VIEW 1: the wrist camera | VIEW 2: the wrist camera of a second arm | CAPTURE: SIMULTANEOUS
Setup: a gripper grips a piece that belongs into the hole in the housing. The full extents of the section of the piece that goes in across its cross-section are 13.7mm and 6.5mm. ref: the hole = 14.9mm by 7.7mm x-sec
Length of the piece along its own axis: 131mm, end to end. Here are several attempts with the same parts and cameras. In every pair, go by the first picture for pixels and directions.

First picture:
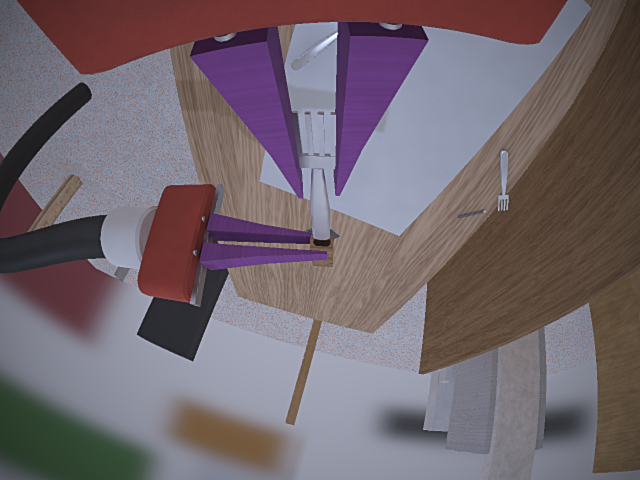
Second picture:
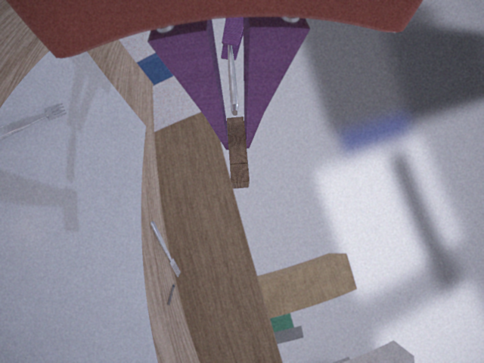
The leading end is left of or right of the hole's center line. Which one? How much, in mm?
0 mm
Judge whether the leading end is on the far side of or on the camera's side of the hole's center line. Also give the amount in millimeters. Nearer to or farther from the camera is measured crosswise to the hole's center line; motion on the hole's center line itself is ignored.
0 mm
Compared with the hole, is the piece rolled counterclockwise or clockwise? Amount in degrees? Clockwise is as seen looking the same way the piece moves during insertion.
0°
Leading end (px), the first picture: [321, 237]
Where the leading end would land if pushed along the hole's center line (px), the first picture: [321, 242]

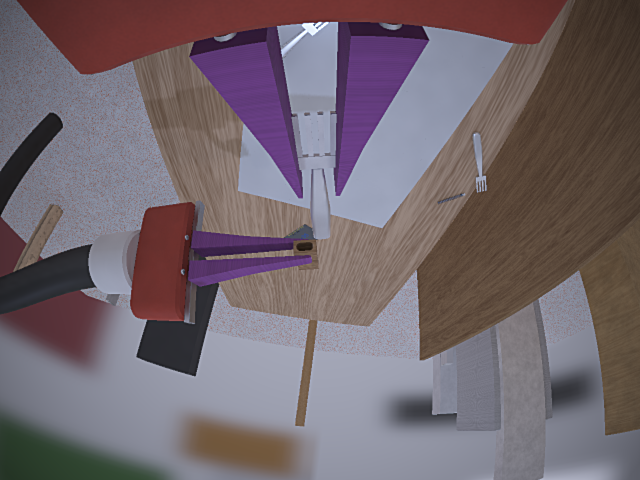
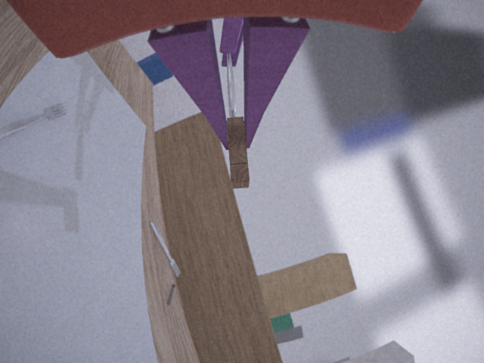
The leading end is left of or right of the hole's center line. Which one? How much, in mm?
15 mm right
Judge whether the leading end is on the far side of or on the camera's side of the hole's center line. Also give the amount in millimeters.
0 mm
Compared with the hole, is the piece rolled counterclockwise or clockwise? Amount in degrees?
0°
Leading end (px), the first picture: [322, 237]
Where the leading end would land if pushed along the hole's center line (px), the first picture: [322, 243]

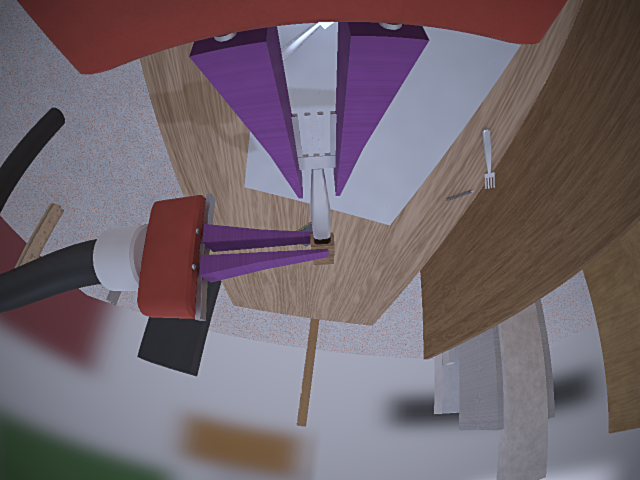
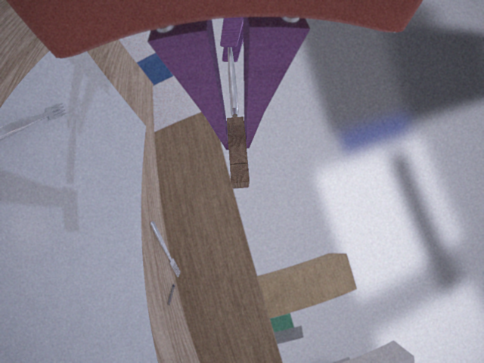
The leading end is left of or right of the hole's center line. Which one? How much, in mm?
0 mm
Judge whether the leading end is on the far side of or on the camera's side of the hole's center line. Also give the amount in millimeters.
0 mm
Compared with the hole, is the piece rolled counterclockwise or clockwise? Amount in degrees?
0°
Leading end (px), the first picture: [322, 237]
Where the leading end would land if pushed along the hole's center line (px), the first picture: [322, 239]

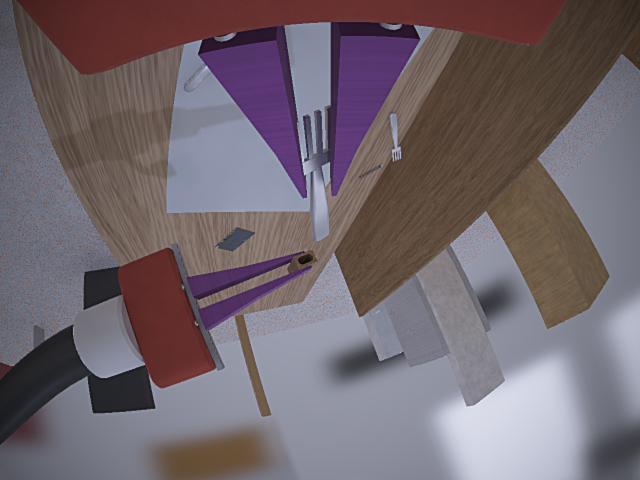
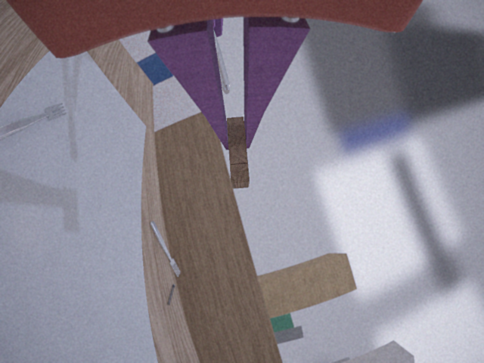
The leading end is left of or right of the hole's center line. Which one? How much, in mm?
6 mm right
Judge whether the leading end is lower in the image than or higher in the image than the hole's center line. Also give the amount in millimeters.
8 mm higher
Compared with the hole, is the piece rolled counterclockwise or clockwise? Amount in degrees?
6° counterclockwise
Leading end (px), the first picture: [321, 237]
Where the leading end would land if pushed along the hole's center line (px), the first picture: [311, 250]

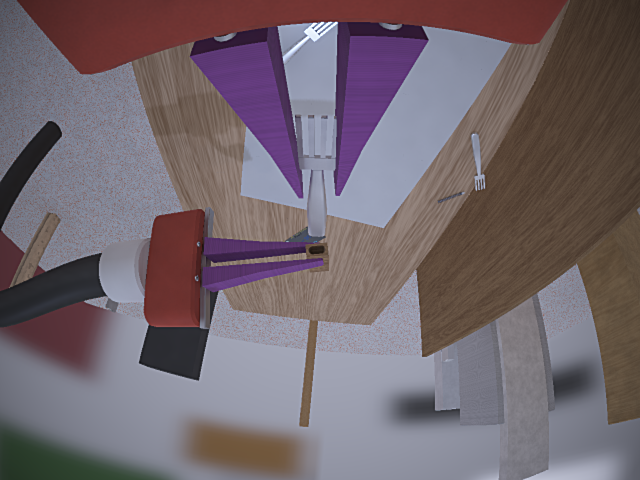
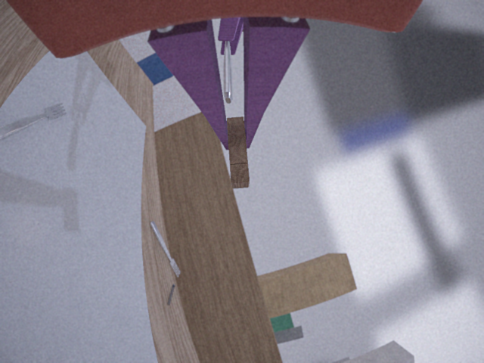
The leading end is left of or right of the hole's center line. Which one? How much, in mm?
1 mm right
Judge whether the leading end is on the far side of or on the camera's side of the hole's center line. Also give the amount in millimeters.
5 mm to the far side
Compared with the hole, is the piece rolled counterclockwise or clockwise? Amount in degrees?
7° clockwise
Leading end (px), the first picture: [316, 234]
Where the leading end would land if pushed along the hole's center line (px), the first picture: [317, 244]
